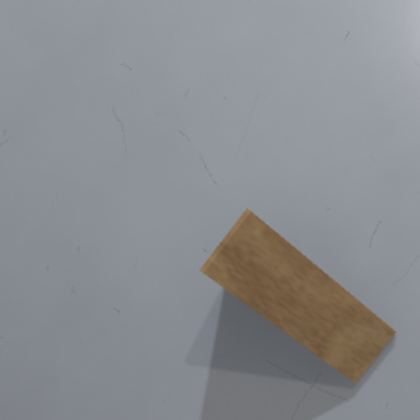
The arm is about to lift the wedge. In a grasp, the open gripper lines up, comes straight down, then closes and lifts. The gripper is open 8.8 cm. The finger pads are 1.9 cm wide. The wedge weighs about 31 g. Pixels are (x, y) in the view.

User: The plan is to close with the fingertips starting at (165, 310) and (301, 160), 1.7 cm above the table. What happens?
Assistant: It's held firmly, and lifts cleanly.
